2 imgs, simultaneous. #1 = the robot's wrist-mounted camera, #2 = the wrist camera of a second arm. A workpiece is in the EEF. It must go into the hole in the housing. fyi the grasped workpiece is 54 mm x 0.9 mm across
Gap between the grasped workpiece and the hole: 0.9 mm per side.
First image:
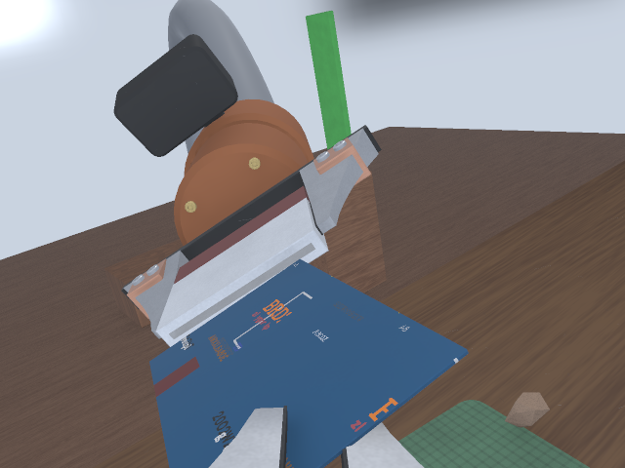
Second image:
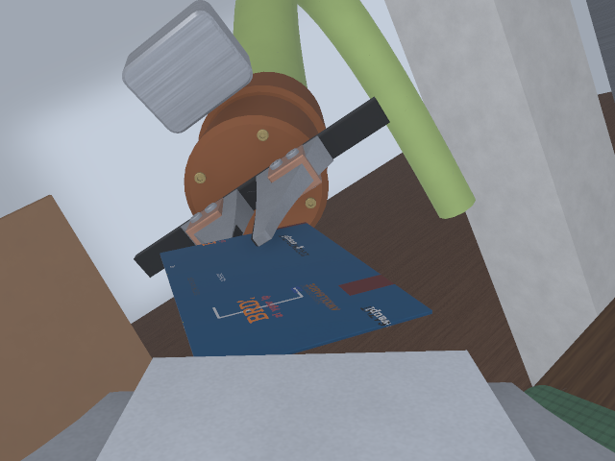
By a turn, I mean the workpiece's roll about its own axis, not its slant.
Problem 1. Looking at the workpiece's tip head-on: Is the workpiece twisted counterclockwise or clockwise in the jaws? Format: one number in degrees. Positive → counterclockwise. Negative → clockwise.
-29
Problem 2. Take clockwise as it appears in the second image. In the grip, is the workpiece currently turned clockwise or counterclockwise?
Clockwise
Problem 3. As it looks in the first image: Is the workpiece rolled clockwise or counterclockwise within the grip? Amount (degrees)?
29 deg counterclockwise
